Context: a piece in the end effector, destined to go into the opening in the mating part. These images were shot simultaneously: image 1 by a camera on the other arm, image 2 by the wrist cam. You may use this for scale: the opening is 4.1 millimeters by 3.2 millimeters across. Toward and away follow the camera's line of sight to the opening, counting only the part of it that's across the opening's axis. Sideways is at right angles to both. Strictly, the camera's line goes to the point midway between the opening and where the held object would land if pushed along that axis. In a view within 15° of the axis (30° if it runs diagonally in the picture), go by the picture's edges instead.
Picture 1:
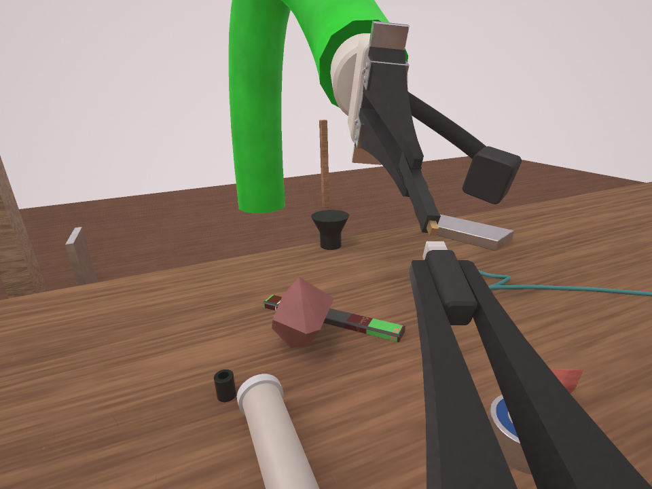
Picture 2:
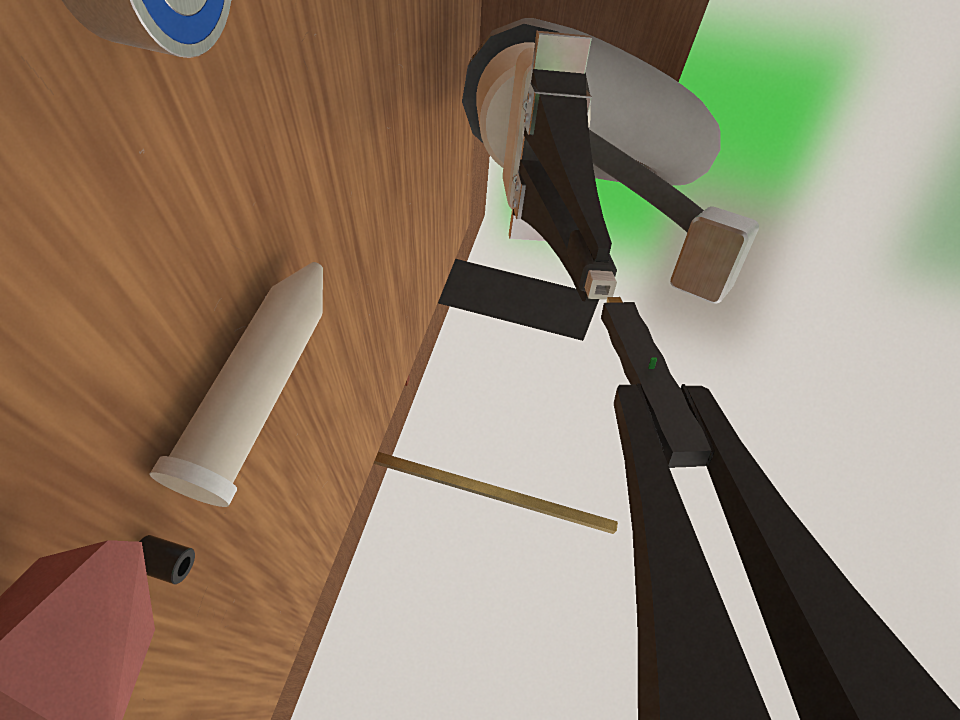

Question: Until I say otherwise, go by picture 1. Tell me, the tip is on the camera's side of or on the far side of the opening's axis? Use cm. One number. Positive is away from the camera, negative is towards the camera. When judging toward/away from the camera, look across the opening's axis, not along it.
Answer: 0.13
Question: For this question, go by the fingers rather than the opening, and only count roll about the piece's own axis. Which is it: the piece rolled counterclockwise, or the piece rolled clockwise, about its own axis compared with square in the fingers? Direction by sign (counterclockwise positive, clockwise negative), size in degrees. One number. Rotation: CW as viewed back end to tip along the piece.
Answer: 0.0
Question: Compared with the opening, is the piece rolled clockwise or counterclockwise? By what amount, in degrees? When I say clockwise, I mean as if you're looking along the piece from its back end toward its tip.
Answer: counterclockwise, 4.1°
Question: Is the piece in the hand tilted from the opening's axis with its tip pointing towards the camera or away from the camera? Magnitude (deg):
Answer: away, 1.9°
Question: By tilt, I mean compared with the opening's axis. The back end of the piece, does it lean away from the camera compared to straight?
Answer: No
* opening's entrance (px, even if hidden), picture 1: [433, 249]
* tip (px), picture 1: [434, 232]
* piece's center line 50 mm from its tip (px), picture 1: [408, 165]
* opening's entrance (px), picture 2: [602, 290]
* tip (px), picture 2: [612, 300]
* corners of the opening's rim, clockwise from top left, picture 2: [596, 284], [610, 285], [608, 295], [594, 294]
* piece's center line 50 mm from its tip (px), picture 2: [676, 433]
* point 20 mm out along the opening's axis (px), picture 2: [618, 330]
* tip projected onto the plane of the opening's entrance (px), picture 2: [604, 281]
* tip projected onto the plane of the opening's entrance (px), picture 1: [441, 249]
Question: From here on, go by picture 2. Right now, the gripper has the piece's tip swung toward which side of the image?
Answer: Left
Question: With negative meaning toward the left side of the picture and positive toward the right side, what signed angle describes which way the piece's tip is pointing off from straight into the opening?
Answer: -1.8°
